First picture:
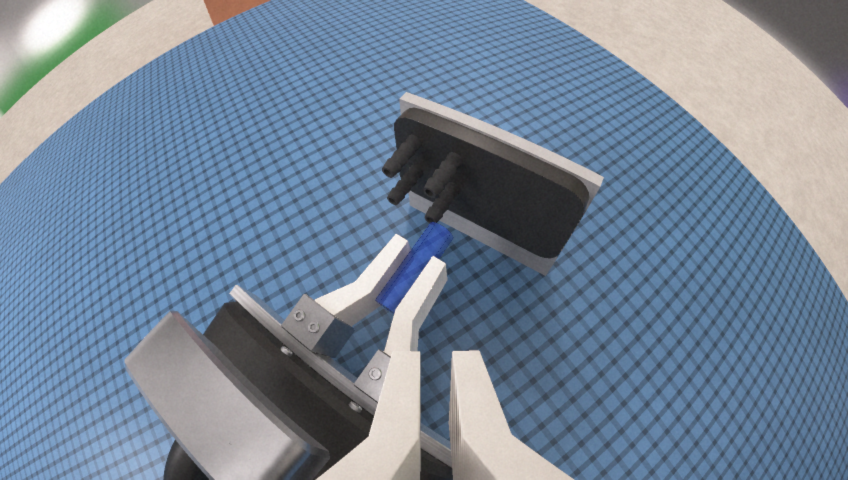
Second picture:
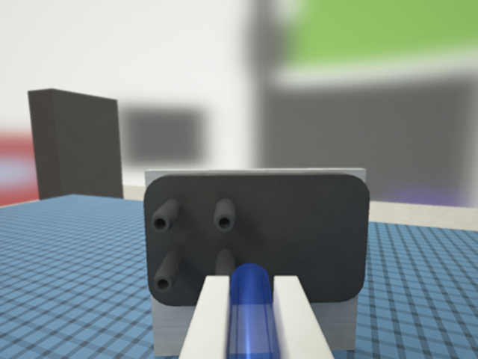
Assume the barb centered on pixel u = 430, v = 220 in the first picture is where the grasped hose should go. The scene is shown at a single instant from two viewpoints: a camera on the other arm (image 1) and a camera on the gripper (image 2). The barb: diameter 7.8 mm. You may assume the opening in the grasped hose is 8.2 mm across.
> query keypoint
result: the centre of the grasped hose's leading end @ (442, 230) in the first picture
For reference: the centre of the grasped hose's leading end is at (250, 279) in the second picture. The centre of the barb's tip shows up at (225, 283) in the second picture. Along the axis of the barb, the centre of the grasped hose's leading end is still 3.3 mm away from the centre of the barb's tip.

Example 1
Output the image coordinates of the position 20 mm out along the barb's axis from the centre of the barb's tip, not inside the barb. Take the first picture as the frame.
(406, 253)
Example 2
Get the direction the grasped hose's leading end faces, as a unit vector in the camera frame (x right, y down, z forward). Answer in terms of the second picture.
[0.00, -0.27, 0.96]
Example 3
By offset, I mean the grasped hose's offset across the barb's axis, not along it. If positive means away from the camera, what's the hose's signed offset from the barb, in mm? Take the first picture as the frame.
-5.1 mm
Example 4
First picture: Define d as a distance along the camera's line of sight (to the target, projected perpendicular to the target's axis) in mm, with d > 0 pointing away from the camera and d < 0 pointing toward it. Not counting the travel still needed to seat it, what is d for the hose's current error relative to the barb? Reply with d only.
-5.1
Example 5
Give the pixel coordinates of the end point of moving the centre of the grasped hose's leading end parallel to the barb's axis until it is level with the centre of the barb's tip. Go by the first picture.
(445, 225)
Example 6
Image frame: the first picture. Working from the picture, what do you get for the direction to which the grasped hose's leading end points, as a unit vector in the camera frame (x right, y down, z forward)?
[0.56, -0.78, 0.28]
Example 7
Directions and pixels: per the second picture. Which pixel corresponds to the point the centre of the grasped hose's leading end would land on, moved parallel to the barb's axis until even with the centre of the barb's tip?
(249, 274)
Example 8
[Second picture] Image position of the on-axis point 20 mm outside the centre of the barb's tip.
(224, 317)
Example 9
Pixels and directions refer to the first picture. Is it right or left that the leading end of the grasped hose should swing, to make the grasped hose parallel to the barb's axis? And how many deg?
0°
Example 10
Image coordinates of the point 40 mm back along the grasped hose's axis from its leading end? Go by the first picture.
(389, 304)
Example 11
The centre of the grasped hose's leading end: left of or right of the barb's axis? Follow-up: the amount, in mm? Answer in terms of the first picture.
right, 7.1 mm
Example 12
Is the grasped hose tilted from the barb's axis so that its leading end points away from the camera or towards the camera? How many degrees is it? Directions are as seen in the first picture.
towards, 7°
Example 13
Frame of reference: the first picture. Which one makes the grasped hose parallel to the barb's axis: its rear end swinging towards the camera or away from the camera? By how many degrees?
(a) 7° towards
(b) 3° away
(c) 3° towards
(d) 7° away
a
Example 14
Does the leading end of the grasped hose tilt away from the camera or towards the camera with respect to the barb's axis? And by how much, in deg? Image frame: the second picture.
towards, 7°
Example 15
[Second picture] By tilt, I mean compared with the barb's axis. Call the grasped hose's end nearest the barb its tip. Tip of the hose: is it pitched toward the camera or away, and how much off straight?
Toward, 7°
